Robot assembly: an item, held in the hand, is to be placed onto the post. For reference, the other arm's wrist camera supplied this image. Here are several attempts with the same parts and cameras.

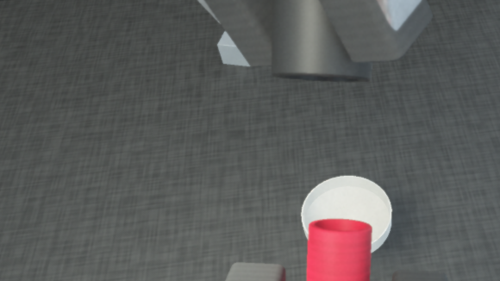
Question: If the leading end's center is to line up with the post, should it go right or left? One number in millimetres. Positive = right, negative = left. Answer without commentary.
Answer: 4

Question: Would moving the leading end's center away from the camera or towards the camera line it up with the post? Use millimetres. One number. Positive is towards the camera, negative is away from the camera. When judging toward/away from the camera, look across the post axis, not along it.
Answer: 3

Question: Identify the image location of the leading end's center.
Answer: [321, 78]

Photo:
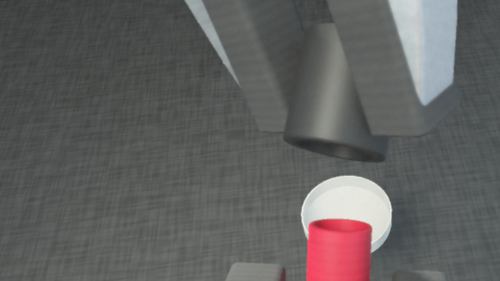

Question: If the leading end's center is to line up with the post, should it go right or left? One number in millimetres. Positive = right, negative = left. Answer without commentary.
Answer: 2

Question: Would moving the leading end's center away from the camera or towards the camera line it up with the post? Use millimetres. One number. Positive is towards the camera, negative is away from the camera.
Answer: -5

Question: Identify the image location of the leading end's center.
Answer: [334, 150]
